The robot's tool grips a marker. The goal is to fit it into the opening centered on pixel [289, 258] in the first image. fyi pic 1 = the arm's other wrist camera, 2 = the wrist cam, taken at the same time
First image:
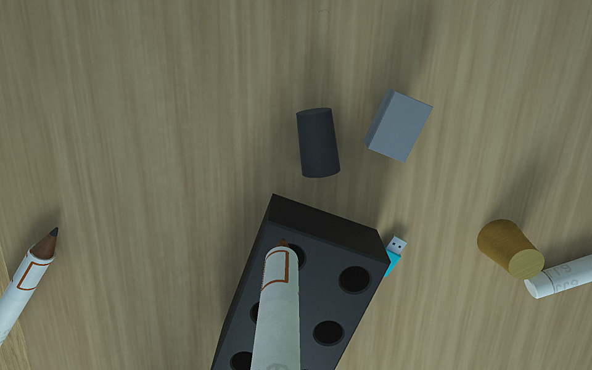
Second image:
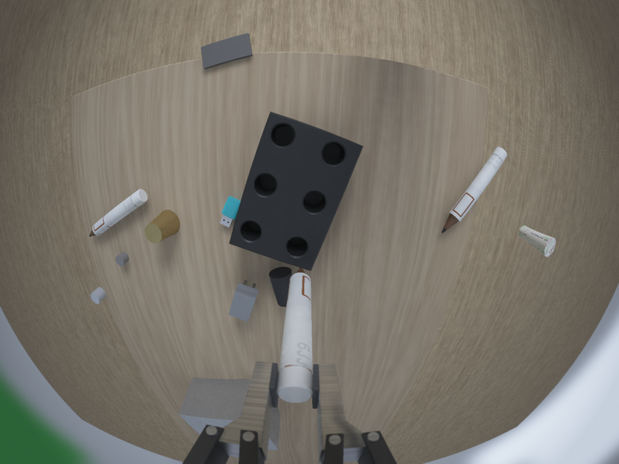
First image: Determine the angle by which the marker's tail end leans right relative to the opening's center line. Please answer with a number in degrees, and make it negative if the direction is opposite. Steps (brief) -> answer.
Leading end at [282, 239]
50 mm back along its center line: [280, 288]
If it were straight, that would be at [278, 287]
The difference has a component of 1.3 px right
At about 2.06 px/mm, that's 1.3 / 2.06 = 0.6 mm
Its tail end leans asin(0.6 / 50) = 1° that way, so its leading end points left
So: 1

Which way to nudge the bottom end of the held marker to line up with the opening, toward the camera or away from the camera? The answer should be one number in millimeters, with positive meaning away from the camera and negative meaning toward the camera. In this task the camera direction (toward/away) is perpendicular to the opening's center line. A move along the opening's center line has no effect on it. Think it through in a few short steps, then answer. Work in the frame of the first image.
The first image: leading end at [282, 239], opening at [289, 258]
The second image: leading end at [300, 267], opening at [296, 247]
Let g be the gap along the axis, d the offset away from the first image's camera, and s the offset to the right in the first image
s ≈ -4.8 mm
In the first image it looks -11.4 mm out along the axis: 0.51 g + 0.86 d + 0.02 s = -11.4
In the second image it looks 18.7 mm out along the axis: 0.41 g - 0.91 d + 0.02 s = 18.7
Solving: g = 7.2 mm, d = -17.4 mm
So: 17.4

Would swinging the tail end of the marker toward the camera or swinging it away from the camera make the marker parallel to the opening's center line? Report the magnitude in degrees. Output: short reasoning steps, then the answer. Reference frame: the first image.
Leading end at [282, 239]
50 mm back along its center line: [280, 288]
If it were straight, that would be at [278, 287]
The difference has a component of 0.9 px away from the camera
At about 1.76 px/mm, that's 0.9 / 1.76 = 0.5 mm
Its tail end leans asin(0.5 / 50) = 1° that way, so its leading end points toward the camera
So: Toward, 1 degree
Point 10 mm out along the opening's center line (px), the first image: [288, 266]
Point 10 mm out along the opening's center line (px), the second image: [296, 252]
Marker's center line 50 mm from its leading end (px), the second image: [299, 298]
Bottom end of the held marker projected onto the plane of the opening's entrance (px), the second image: [301, 264]
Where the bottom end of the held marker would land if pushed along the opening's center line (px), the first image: [283, 233]
